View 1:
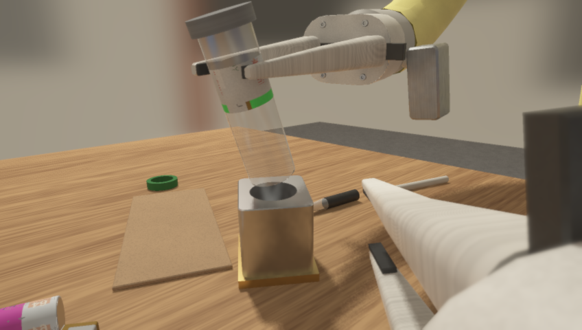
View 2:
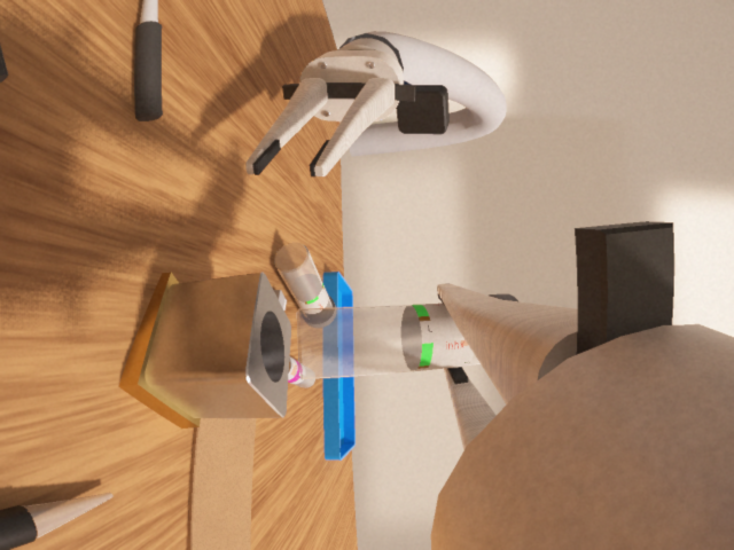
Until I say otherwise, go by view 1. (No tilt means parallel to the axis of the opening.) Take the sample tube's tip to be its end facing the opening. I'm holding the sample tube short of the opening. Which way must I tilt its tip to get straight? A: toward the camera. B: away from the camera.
A
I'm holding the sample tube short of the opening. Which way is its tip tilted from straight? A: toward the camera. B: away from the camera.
B
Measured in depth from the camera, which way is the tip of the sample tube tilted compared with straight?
Away from the camera
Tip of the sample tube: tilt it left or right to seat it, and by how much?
Left by 14.8°
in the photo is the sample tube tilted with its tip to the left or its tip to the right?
right
